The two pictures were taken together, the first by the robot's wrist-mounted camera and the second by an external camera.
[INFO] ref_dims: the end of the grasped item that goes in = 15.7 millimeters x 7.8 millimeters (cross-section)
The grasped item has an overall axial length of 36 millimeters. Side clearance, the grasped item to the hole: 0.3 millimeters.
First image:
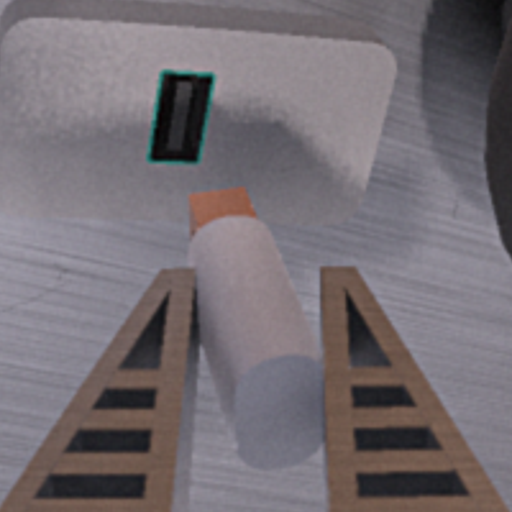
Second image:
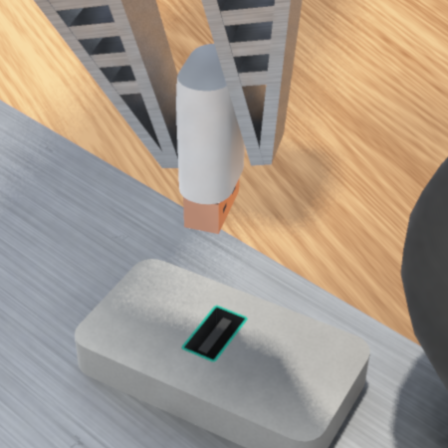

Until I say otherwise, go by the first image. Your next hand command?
Twist the grasped item 11.9° clockwise, as seen from its rear end. Move the grasped item 0.9 mm right and 1.4 mm away from the camera. Then guide it straight in.
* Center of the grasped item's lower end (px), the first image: (218, 237)
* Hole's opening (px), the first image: (180, 118)
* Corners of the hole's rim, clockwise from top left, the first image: (163, 72), (213, 75), (197, 162), (149, 160)
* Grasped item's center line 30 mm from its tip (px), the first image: (268, 379)
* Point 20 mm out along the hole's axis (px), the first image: (203, 179)
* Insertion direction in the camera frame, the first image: [-0.27, -0.58, 0.76]
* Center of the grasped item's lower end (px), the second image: (212, 209)
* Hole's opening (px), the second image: (215, 332)
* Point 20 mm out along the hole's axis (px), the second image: (215, 272)
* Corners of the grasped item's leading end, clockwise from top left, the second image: (206, 185), (239, 191), (218, 234), (184, 227)
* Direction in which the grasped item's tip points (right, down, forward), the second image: [0.01, 0.75, 0.66]
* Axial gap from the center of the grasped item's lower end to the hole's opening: 37.4 mm
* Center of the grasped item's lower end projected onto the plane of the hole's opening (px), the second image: (211, 328)
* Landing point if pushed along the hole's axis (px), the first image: (172, 113)
